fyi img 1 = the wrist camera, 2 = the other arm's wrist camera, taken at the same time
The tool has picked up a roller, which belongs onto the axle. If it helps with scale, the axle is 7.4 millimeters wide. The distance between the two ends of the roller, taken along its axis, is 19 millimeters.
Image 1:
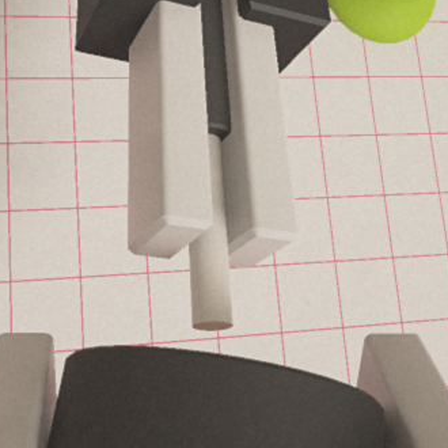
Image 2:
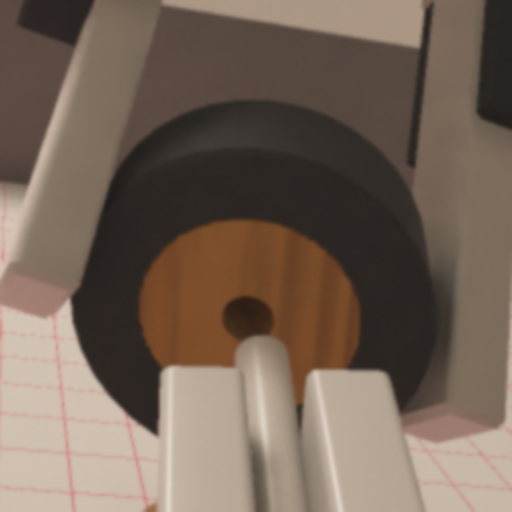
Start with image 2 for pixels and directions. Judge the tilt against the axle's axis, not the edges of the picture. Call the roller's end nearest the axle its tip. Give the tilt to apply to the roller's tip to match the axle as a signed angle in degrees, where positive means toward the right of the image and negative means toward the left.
+8°
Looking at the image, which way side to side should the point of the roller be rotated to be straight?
Right
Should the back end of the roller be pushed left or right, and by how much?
Left, 8°
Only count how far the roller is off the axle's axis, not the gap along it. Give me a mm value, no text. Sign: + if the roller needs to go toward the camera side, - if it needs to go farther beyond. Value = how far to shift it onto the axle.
1
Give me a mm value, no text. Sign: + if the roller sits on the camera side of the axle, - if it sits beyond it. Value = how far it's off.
-1
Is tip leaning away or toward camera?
toward
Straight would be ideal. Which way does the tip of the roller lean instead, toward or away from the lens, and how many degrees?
Toward the lens, 5°
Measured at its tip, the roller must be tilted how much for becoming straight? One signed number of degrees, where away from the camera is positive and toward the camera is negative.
+5°
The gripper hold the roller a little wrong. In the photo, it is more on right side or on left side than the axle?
Left side
